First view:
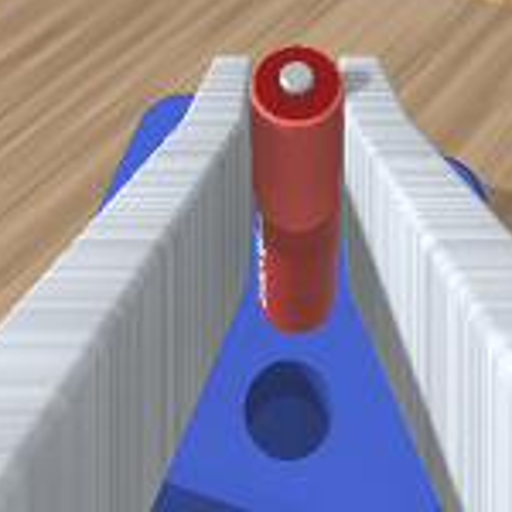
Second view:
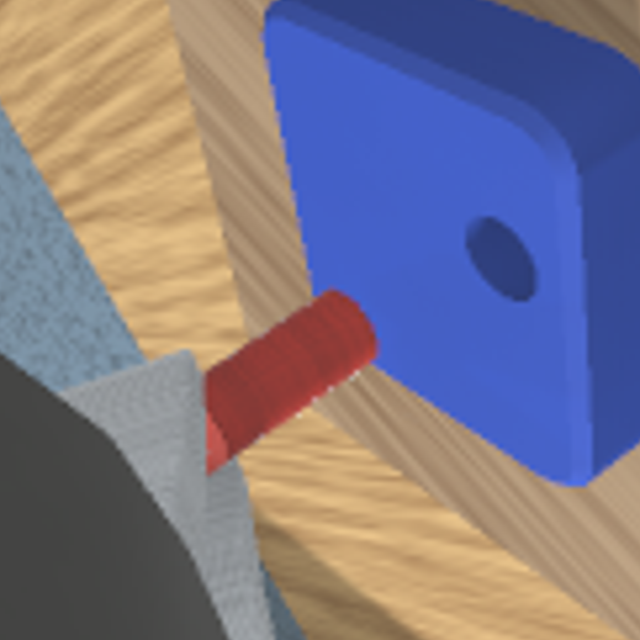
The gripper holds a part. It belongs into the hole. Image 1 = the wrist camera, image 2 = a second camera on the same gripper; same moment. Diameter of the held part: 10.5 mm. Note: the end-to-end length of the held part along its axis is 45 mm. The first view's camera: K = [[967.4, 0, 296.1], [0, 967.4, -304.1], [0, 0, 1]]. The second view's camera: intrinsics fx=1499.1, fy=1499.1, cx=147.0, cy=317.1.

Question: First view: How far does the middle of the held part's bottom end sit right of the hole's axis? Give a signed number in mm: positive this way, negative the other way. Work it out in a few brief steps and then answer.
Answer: Tip at [296, 292], hole at [288, 408]
Gap along the axis ≈ 20.1 mm
Pushed straight in, it lands at [296, 366]
Its miss has a component of 8.3 px right
Scale that way ≈ 6.99 px/mm
Offset = 8.3 / 6.99 = 1.2 mm
So: 1.2
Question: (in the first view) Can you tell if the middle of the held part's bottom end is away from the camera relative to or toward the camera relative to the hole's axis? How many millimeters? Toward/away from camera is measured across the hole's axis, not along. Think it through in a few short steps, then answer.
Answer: The first view: tip at [296, 292], hole at [288, 408]
The second view: tip at [351, 324], hole at [500, 258]
Let g be the gap along the axis, d the offset away from the first view's camera, and s the offset to the right in the first view
s ≈ 1.2 mm
In the first view it looks 12.5 mm out along the axis: 0.38 g + 0.93 d - 0.01 s = 12.5
In the second view it looks 19.2 mm out along the axis: 0.85 g + 0.44 d - 0.27 s = 19.2
Solving: g = 20.3 mm, d = 5.2 mm
So: 5.2 mm away
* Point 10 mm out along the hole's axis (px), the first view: [288, 373]
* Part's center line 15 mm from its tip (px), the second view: [258, 387]
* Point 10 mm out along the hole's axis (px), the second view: [442, 299]
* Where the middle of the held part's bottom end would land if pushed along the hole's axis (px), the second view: [469, 243]
